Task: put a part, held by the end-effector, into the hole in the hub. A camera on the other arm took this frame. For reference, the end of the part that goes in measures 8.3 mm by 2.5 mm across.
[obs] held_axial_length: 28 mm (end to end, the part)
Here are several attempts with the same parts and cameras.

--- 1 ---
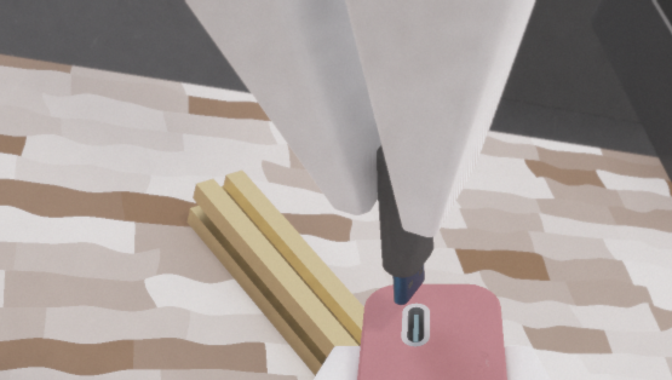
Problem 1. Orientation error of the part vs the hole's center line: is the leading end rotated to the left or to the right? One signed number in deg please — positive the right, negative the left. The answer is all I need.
0
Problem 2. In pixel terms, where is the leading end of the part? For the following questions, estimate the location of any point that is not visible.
[409, 290]
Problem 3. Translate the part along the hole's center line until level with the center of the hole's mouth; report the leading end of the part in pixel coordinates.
[410, 319]

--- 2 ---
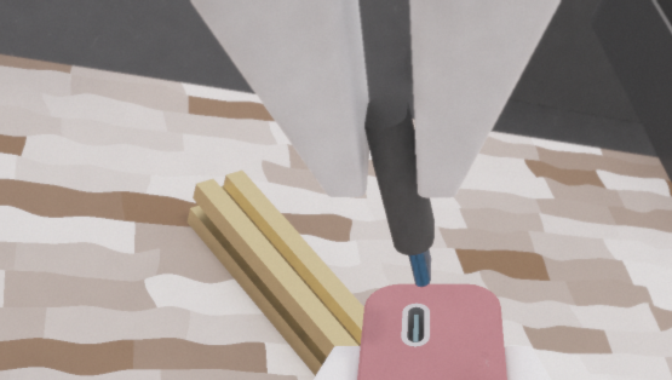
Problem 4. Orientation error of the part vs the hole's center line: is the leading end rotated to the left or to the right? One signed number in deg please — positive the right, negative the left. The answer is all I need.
10
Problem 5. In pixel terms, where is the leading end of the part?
[423, 271]
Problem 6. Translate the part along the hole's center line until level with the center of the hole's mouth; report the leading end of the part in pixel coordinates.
[424, 333]

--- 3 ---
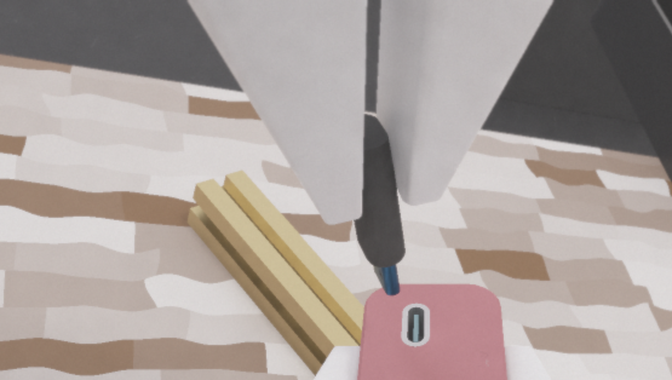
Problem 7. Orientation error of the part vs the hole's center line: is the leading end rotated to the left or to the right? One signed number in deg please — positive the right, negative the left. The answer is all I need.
4
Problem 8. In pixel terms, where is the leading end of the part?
[387, 280]
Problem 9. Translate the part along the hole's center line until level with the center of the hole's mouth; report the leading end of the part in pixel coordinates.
[389, 323]

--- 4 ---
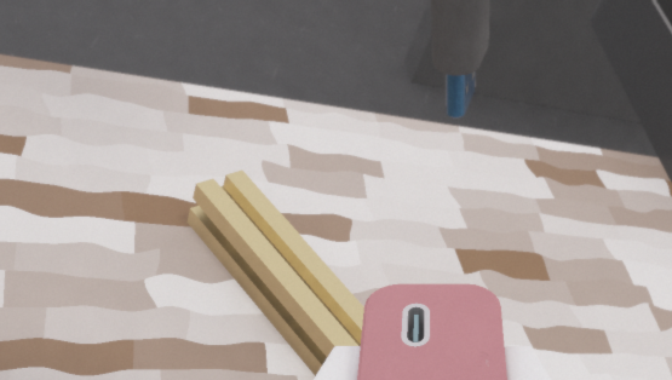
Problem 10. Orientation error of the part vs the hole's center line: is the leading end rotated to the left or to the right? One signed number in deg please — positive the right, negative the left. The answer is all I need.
1
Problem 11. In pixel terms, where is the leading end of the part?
[460, 102]
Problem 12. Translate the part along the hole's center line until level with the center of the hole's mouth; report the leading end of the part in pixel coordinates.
[457, 324]

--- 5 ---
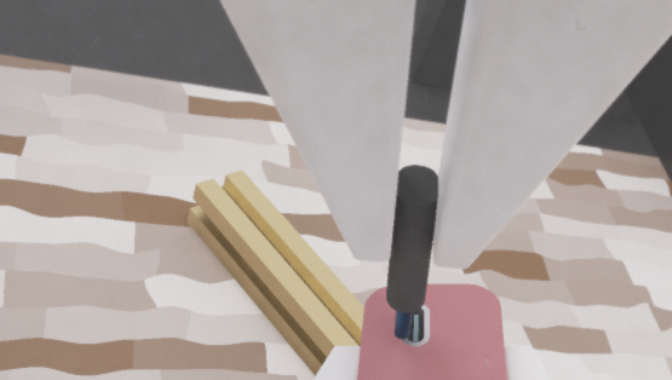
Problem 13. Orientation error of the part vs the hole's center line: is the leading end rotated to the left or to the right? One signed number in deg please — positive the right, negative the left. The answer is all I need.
-6
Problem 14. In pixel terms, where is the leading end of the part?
[402, 322]
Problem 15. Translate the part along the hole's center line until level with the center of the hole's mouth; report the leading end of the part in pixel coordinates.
[402, 331]

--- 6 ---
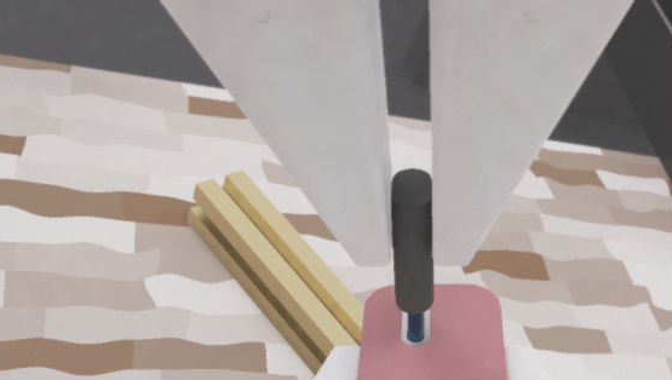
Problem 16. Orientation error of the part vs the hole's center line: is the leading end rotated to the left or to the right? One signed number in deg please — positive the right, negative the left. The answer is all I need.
0
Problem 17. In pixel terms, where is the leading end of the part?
[415, 323]
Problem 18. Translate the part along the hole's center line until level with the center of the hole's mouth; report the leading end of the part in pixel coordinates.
[415, 324]
